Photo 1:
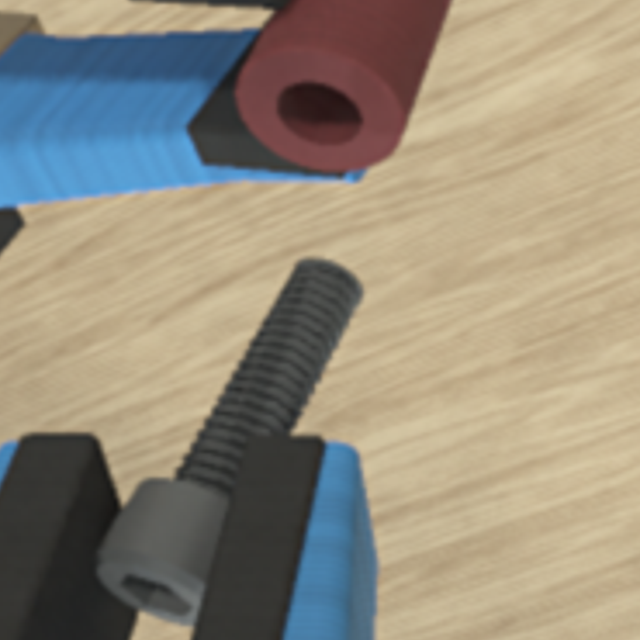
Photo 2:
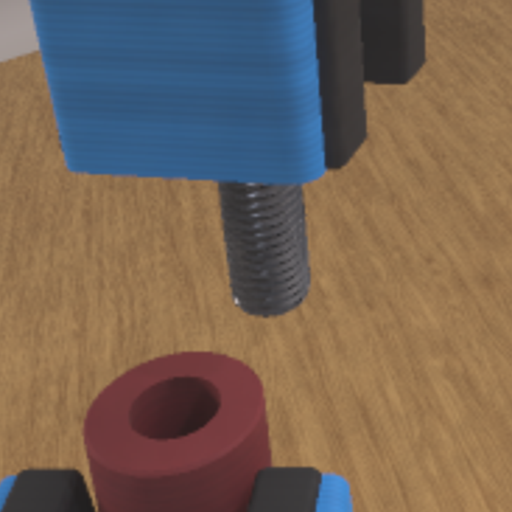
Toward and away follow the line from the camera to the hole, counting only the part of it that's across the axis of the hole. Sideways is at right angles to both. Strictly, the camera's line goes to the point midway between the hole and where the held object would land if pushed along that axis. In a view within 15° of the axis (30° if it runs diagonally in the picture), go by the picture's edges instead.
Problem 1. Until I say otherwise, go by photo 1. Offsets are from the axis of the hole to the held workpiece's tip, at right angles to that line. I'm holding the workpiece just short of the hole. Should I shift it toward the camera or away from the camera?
I should shift it toward the camera.
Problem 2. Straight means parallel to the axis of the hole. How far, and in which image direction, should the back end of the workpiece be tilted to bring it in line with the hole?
7° to the right
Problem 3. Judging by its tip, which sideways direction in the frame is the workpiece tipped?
Right
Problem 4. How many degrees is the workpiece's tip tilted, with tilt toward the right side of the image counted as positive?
7°
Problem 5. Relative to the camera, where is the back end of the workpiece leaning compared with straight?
Away from the camera
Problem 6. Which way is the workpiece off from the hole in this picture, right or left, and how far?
Right, 7 mm
